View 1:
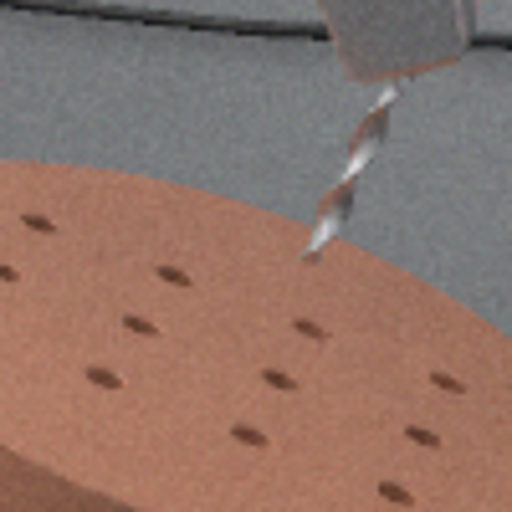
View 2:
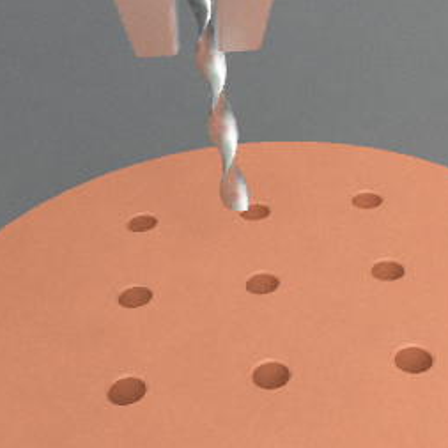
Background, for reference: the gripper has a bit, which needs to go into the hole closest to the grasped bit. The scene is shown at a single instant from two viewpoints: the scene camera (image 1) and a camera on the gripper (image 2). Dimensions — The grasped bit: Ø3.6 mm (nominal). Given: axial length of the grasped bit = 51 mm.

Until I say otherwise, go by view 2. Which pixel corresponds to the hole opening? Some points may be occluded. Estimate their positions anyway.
(262, 281)
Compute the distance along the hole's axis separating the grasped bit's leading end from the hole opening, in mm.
13.4 mm
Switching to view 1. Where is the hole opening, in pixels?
(283, 380)
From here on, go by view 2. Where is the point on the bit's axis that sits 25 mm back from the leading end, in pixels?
(203, 19)
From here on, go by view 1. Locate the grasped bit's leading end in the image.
(309, 260)
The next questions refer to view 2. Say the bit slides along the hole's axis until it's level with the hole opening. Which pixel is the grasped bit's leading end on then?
(244, 293)
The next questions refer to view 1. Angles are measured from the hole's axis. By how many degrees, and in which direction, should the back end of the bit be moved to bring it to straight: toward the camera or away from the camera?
3°, toward the camera
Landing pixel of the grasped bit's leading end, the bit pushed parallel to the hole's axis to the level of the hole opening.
(269, 366)
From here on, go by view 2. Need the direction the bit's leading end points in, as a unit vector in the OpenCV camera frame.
[0.14, 0.93, 0.33]
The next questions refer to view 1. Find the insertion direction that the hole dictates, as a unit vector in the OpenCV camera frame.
[-0.25, 0.84, 0.48]
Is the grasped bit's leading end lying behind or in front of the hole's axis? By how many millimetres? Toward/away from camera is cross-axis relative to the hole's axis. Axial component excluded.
Behind, 2.5 mm
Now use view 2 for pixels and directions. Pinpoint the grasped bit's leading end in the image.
(236, 207)
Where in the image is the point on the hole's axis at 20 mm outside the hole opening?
(250, 151)
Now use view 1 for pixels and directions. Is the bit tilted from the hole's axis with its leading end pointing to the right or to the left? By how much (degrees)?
Left, 4 degrees
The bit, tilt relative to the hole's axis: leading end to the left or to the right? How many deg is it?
Left, 4 degrees
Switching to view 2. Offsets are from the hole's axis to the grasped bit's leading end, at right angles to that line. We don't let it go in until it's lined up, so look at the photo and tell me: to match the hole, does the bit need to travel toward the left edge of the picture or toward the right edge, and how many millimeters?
Toward the right edge, 2.4 mm
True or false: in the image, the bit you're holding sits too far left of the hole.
True
